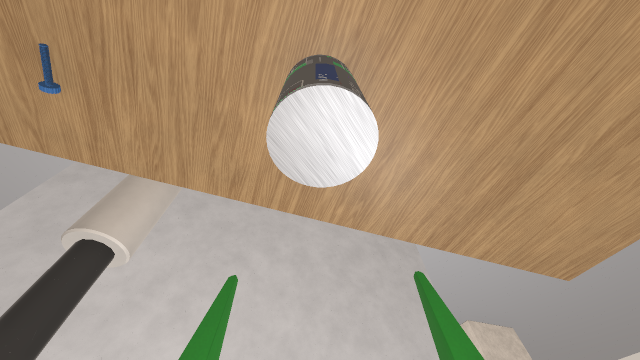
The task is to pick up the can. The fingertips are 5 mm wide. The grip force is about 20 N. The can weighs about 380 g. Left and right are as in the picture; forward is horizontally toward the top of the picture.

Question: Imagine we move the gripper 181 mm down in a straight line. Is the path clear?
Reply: No
